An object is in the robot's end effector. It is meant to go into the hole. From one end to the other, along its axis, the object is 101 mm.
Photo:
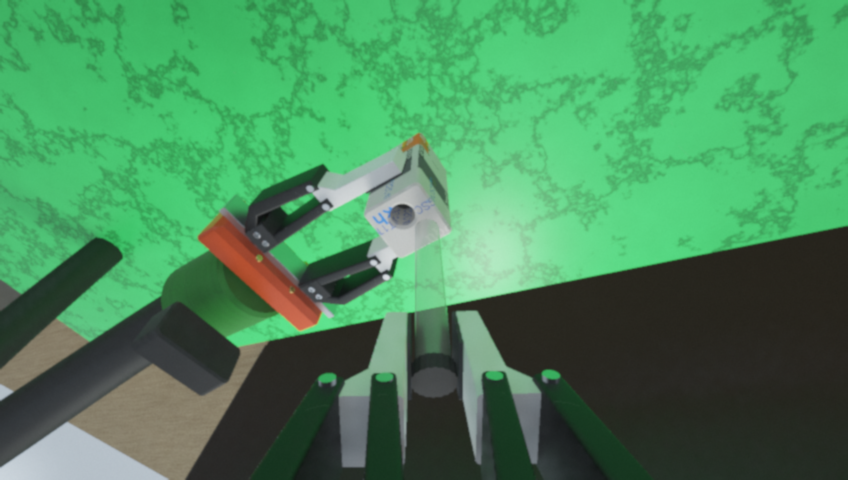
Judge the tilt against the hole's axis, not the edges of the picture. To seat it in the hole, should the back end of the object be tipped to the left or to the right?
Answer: left
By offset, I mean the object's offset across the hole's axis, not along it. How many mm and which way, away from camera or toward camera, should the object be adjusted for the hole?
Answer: 4.2 mm toward the camera.
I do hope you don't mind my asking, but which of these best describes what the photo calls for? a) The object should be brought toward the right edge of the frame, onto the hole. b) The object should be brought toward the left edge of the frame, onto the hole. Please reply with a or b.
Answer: b
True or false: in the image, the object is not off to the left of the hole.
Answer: True
